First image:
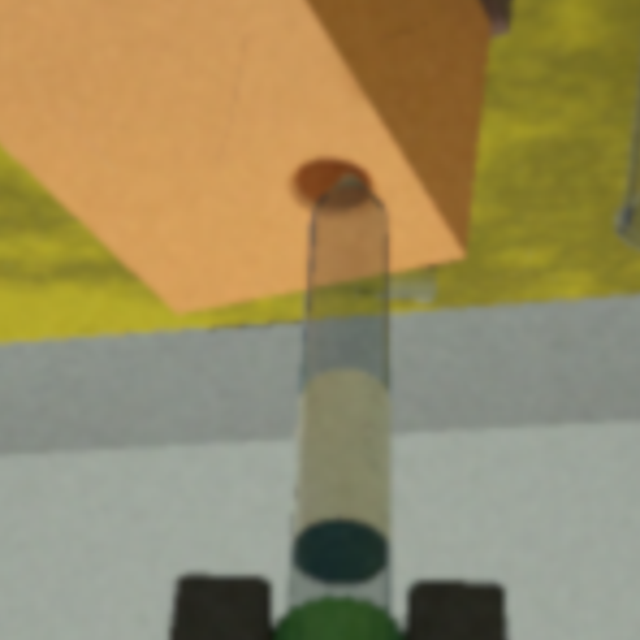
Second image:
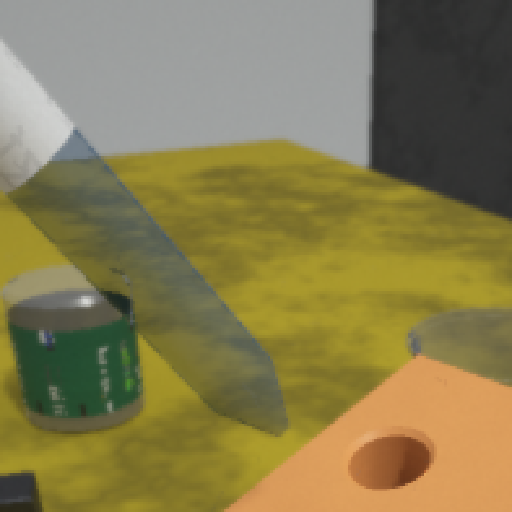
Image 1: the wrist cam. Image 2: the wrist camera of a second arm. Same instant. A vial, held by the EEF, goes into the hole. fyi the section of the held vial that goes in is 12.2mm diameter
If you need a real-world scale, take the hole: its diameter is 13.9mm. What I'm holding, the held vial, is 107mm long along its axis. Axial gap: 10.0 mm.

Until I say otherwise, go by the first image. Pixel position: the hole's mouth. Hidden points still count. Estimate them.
(333, 189)
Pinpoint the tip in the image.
(350, 182)
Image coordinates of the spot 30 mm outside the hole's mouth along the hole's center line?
(310, 342)
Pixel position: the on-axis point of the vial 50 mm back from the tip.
(345, 390)
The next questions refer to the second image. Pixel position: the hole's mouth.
(388, 457)
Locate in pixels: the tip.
(282, 429)
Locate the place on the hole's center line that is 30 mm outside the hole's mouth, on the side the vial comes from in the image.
(356, 300)
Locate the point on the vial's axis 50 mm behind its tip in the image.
(55, 178)
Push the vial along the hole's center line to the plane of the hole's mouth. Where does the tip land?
(295, 475)
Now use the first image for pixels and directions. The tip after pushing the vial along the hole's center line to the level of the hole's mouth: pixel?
(358, 129)
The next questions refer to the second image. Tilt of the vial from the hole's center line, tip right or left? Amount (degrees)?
right, 22°
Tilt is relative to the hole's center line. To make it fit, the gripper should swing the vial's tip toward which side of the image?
Left
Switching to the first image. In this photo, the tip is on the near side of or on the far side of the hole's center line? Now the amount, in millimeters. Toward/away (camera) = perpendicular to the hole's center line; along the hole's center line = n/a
near side, 15.7 mm
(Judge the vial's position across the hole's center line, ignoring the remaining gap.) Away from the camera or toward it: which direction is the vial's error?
Toward the camera.
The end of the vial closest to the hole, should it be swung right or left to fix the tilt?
It should be swung right.
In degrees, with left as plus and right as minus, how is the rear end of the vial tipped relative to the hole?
-3°
